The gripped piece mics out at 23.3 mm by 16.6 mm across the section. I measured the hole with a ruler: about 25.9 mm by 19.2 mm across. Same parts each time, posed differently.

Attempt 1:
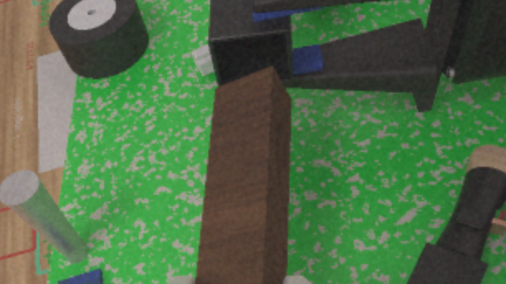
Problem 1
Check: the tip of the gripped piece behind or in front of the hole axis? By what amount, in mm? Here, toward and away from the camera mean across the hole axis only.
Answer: Behind, 4.4 mm
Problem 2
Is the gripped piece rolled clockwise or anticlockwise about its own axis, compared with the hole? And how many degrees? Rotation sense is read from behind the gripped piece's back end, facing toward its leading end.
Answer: Anticlockwise, 20°
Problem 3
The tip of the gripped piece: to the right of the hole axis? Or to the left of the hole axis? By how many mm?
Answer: Right, 0.6 mm
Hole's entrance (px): [252, 62]

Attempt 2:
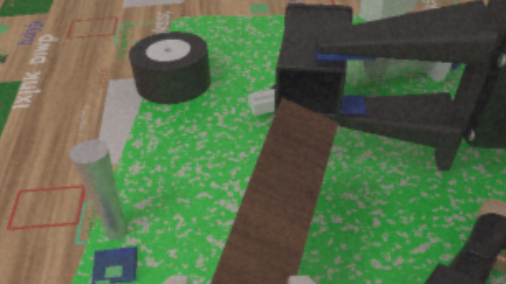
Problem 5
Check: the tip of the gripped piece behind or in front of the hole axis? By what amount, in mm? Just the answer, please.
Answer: In front, 5.0 mm
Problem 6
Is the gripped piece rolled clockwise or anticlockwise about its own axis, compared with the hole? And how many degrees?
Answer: Clockwise, 18°
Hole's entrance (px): [308, 93]

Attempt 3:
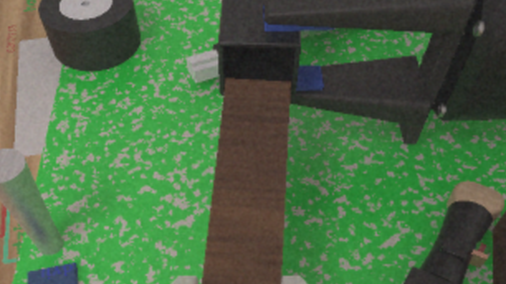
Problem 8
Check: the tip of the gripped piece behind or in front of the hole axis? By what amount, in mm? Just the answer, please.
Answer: Behind, 5.1 mm
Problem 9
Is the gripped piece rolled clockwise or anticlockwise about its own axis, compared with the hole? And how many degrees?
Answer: 0°
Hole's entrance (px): [258, 72]

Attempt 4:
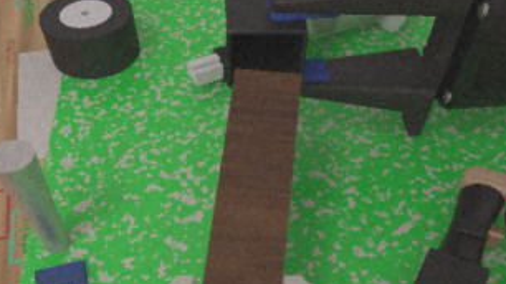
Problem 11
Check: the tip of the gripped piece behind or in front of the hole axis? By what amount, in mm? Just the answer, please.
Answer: Behind, 2.5 mm
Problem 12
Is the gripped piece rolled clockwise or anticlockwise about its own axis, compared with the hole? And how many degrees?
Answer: 0°
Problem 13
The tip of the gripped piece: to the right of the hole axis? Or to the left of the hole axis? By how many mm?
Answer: Right, 0.3 mm
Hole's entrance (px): [265, 61]

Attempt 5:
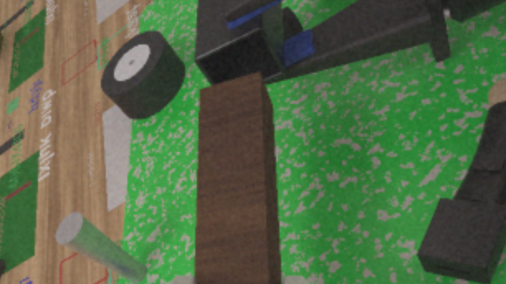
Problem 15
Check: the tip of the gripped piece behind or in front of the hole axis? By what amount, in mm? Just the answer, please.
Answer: In front, 1.4 mm
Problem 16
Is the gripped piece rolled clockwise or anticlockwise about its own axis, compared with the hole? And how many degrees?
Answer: Clockwise, 9°
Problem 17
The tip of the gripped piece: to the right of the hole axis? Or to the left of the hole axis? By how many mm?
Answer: Left, 1.3 mm
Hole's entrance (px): [240, 67]

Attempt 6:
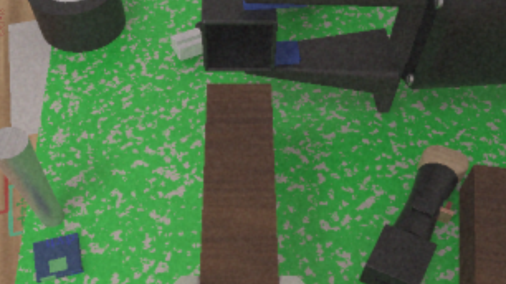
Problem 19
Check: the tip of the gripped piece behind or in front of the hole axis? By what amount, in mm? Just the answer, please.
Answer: 0.0 mm
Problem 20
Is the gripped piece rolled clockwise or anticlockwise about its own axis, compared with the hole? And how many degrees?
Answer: 0°
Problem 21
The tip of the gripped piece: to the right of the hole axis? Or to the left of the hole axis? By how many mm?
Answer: 0.0 mm
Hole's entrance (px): [239, 48]

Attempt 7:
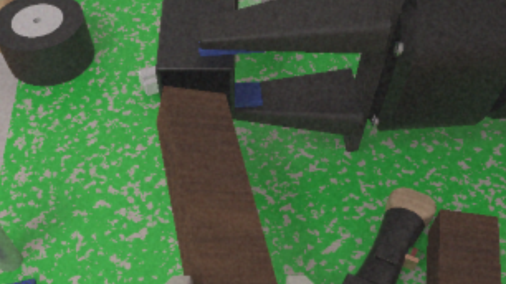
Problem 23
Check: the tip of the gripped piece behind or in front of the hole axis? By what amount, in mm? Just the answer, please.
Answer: In front, 1.8 mm
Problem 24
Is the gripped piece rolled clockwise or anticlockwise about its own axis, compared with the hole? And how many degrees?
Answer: Clockwise, 18°
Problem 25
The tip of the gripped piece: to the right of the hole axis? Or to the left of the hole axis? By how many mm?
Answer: Left, 2.4 mm
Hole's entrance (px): [196, 93]

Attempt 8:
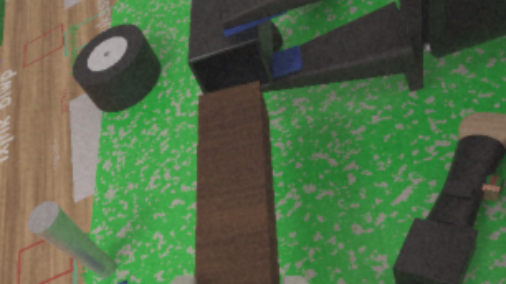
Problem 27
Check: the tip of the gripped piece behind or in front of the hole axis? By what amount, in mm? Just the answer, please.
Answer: In front, 1.7 mm
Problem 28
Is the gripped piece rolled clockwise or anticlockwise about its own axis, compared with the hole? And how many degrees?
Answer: Clockwise, 4°
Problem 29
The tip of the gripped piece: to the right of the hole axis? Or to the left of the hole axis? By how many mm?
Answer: Right, 1.0 mm
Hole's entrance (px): [231, 74]
